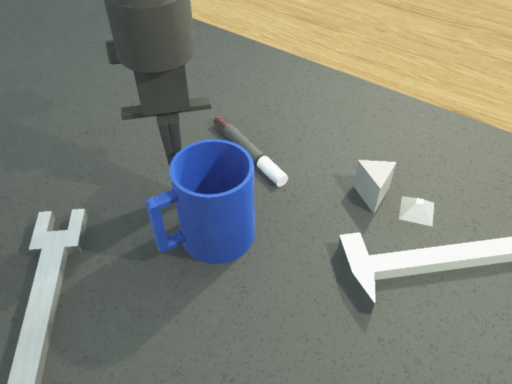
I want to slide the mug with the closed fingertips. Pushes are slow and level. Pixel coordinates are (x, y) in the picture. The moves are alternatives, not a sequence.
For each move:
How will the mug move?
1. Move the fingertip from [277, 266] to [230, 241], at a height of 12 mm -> It slides along with almost no turn.
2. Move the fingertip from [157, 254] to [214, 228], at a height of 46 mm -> It slides, and turns counterclockwise by about 25° (seen from above).
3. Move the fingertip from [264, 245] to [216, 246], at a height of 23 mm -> It slides, and turns clockwise by about 30° (seen from above).
